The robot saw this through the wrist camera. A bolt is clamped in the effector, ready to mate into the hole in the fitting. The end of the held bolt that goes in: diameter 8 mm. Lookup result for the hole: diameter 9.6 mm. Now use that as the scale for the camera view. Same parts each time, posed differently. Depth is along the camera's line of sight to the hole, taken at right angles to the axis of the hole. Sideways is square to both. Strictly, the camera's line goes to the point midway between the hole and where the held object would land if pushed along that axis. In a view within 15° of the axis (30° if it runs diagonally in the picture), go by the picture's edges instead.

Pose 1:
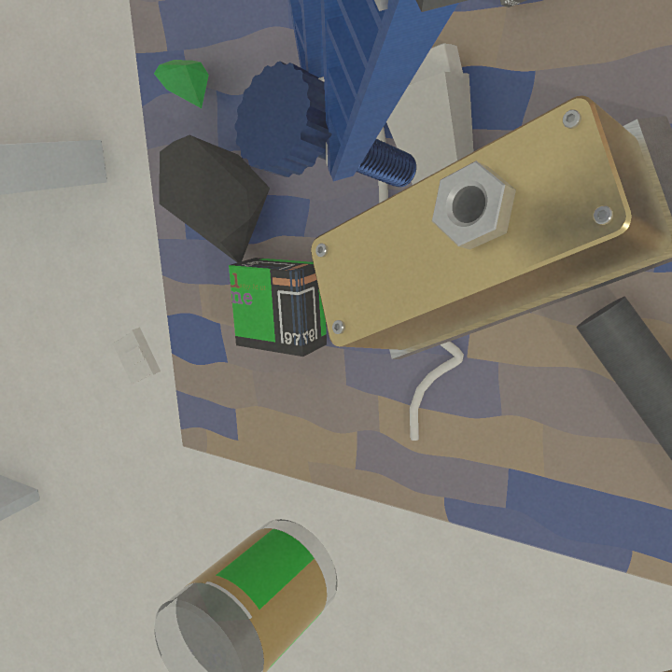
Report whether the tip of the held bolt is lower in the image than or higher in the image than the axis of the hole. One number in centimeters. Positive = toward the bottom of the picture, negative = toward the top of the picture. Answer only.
-0.17

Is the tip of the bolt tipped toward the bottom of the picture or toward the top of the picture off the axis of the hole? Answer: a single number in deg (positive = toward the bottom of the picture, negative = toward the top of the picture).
0

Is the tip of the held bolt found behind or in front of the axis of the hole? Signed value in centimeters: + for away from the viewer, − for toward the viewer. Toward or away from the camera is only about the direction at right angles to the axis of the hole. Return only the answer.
0.22

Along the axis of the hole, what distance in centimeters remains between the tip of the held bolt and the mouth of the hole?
2.64 cm

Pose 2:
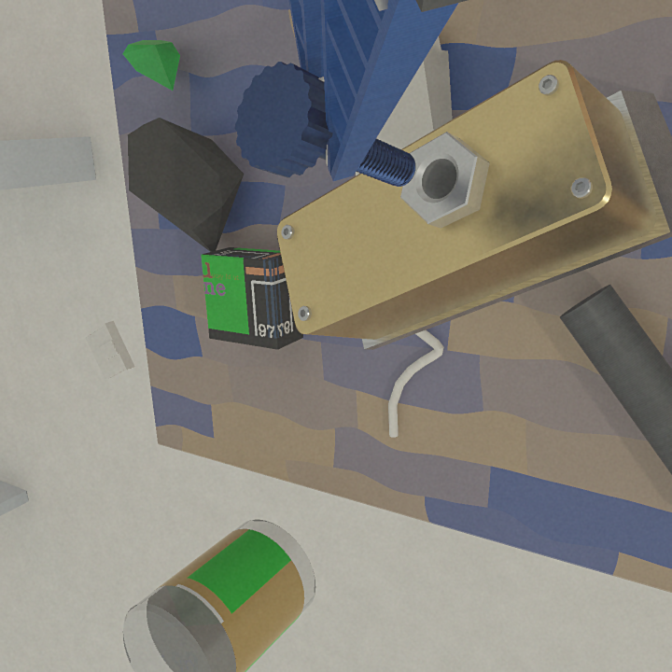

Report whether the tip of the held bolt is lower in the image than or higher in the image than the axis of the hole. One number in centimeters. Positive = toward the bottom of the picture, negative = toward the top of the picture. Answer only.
0.14

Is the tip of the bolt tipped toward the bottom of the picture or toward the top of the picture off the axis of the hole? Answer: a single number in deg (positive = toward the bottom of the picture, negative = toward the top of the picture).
0

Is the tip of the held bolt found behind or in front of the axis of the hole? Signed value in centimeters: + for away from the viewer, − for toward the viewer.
0.20

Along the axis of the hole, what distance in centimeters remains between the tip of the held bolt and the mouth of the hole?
1.07 cm

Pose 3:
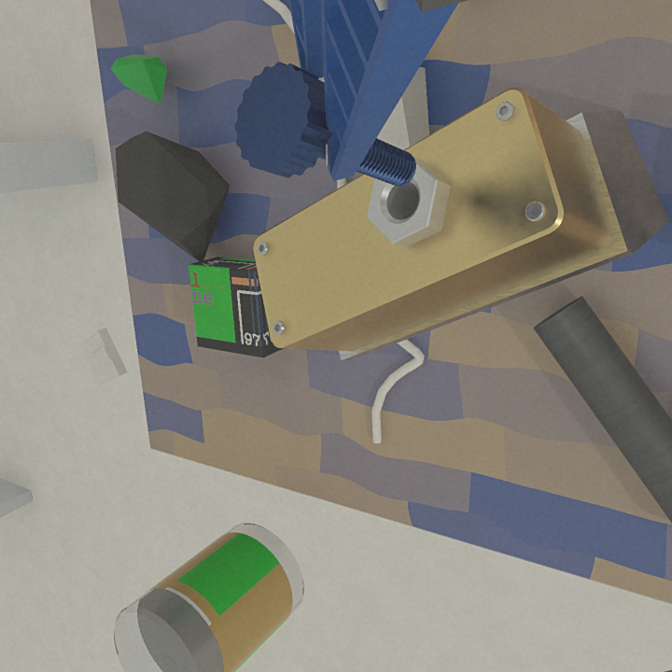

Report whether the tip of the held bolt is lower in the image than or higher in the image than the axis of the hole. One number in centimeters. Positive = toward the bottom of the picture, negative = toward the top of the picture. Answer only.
-0.66

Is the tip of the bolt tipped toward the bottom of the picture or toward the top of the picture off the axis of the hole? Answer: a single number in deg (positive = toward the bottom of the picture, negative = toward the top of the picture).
0

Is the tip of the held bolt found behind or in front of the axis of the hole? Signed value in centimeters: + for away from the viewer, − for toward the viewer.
-0.54

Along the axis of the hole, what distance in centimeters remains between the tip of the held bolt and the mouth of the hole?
1.02 cm

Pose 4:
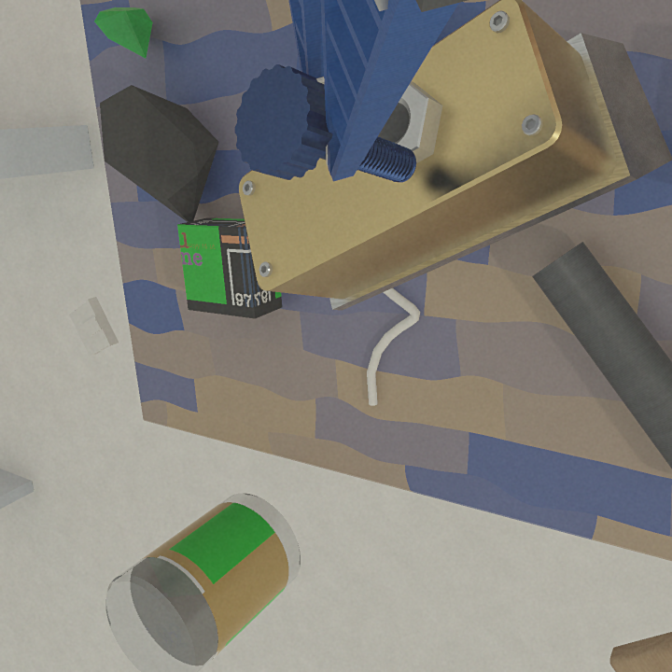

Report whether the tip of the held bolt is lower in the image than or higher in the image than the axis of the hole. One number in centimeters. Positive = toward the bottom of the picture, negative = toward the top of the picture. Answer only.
0.76

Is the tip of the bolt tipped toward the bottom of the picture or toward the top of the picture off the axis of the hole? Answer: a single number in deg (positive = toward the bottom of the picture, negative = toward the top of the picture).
-1

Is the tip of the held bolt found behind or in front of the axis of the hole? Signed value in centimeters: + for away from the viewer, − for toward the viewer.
-0.90

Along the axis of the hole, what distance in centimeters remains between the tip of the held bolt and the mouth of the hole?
0.05 cm

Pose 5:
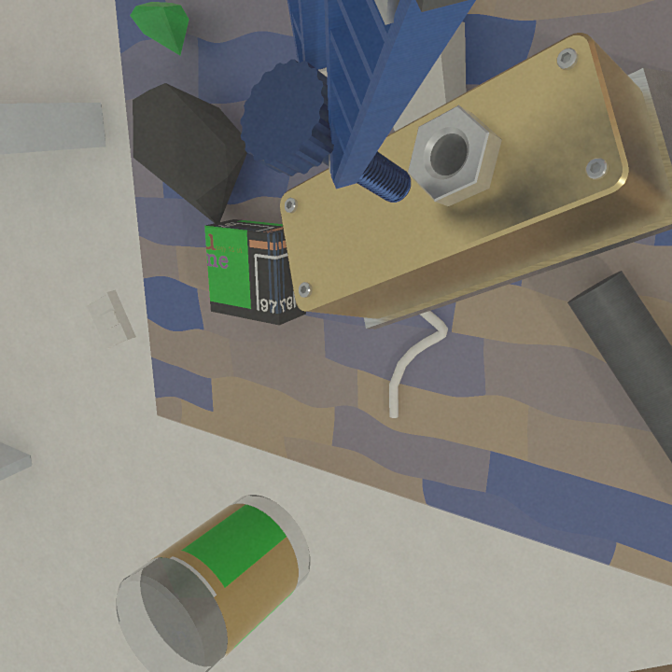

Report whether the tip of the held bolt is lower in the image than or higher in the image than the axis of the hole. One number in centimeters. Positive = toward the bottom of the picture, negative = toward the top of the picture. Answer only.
1.08

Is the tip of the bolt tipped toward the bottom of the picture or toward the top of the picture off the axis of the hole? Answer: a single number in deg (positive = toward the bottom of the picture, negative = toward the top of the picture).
7

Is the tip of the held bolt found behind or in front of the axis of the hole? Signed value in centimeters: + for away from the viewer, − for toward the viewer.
0.42

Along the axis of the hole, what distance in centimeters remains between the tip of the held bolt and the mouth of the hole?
0.65 cm

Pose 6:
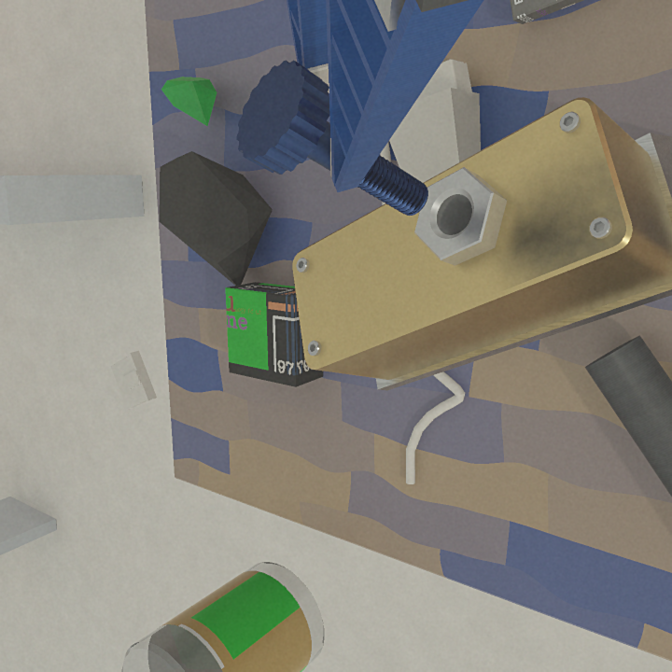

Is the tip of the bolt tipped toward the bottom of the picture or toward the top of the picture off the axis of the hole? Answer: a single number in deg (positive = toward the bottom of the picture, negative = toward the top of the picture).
5

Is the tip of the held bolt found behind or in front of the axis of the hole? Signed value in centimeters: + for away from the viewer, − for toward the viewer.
0.27

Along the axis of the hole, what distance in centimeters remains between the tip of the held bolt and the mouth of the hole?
1.03 cm

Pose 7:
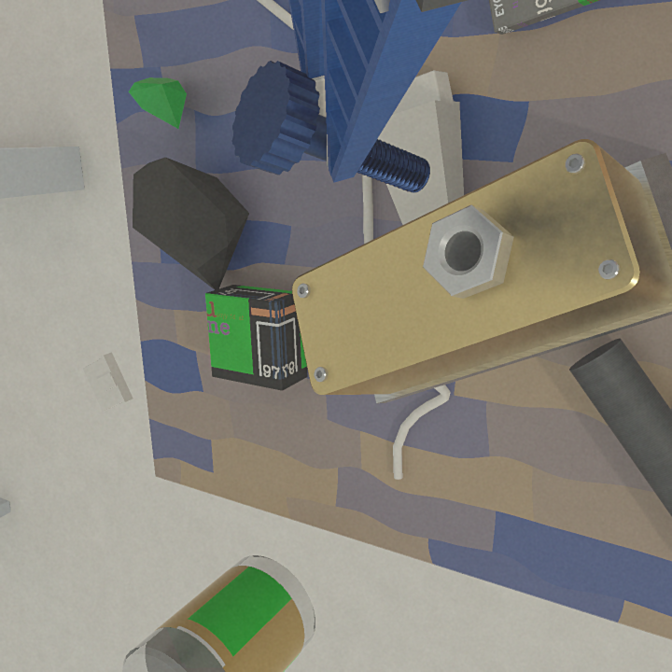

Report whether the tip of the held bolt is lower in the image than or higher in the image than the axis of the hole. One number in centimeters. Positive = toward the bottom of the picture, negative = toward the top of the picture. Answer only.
-1.19

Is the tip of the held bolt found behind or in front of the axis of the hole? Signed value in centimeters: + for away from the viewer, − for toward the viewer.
0.80

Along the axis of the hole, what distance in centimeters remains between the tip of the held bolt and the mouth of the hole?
1.58 cm

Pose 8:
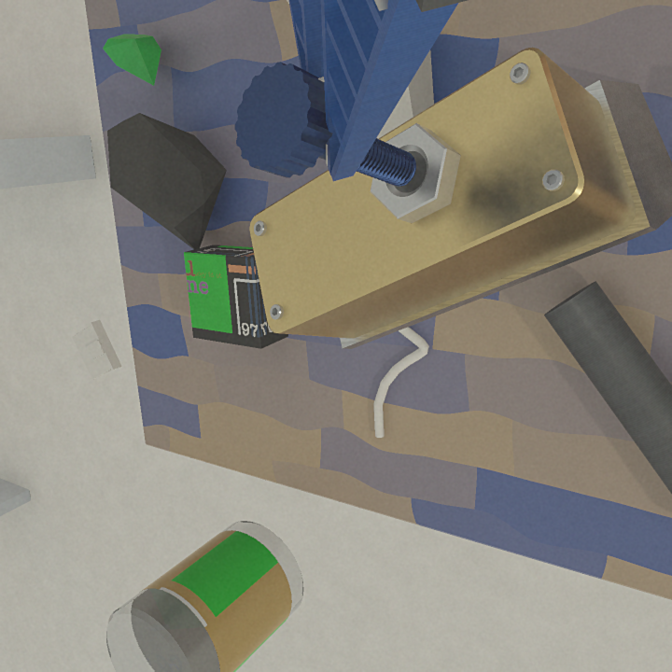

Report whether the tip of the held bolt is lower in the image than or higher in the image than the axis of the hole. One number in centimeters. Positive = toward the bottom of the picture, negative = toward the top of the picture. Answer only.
0.00

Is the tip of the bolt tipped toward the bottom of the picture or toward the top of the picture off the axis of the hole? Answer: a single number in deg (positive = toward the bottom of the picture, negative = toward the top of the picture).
0

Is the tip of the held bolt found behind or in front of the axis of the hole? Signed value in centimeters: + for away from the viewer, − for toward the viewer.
0.00

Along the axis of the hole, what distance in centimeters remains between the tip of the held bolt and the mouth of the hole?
0.14 cm
